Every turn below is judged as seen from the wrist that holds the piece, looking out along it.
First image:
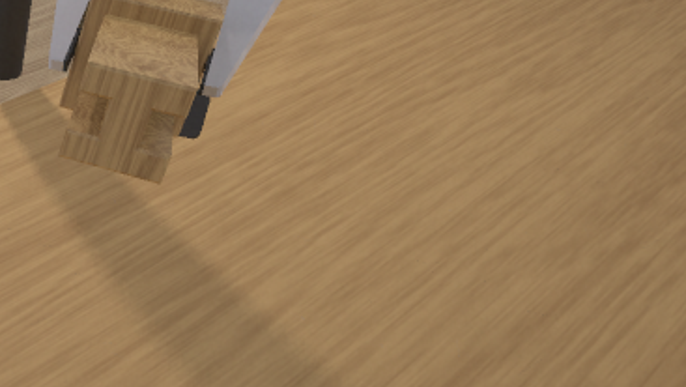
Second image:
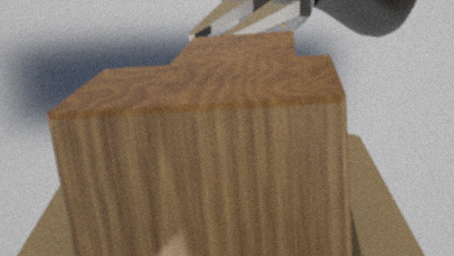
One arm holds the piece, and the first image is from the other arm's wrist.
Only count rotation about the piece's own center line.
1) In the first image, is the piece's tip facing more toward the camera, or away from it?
toward
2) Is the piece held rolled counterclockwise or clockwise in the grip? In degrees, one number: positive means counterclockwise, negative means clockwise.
6
